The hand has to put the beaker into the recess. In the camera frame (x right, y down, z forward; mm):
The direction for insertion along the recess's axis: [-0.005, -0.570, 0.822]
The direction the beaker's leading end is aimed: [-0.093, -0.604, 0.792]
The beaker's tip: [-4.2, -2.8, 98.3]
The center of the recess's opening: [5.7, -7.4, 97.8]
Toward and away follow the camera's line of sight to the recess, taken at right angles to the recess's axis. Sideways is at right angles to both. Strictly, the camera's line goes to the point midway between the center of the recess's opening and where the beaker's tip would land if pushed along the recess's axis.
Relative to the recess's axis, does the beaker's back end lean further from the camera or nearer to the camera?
Further
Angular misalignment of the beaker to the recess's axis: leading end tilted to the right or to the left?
Left
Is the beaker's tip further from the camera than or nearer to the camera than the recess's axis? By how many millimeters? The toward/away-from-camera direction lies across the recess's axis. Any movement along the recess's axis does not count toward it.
Further, 3.9 mm
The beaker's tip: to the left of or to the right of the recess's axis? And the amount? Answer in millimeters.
Left, 10.0 mm
